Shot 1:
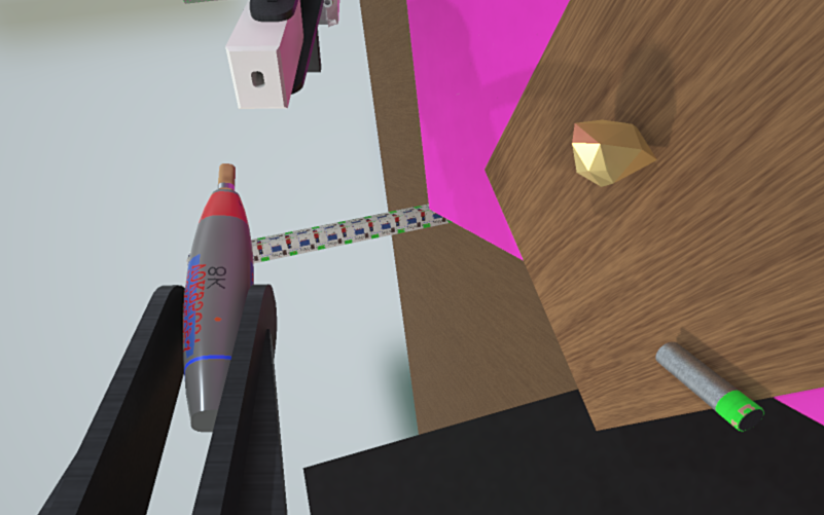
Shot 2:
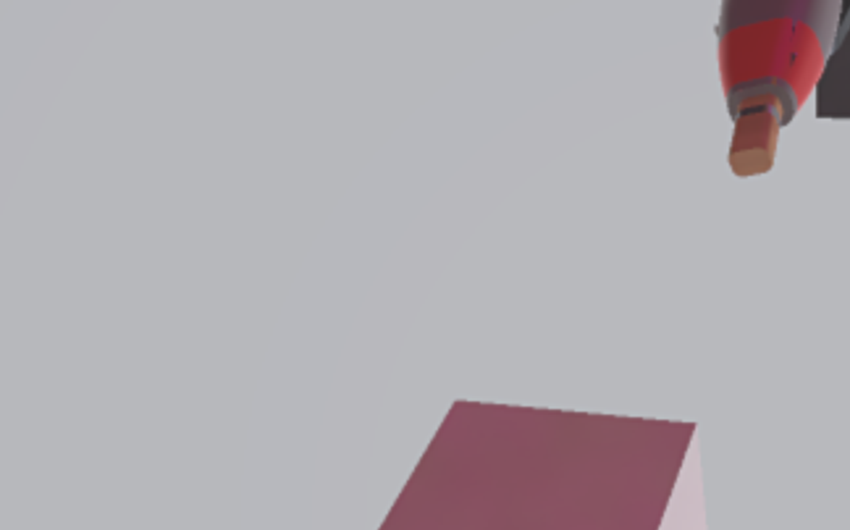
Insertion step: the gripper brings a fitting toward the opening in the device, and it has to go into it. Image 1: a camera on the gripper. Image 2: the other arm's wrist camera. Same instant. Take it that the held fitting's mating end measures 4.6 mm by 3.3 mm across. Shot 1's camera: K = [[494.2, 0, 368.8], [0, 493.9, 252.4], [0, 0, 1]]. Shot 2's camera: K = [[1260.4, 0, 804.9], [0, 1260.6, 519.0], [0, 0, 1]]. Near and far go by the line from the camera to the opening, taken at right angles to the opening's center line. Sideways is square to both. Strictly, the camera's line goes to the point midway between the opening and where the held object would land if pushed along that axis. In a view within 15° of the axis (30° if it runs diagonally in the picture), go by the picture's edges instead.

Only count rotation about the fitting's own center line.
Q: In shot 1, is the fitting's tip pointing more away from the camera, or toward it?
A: away
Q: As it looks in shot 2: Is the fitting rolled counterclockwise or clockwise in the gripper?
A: counterclockwise
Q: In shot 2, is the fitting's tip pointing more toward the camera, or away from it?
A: toward
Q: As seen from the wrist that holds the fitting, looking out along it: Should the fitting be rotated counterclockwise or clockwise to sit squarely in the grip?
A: counterclockwise
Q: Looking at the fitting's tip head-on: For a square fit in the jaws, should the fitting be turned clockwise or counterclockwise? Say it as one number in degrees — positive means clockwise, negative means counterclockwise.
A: +15.5
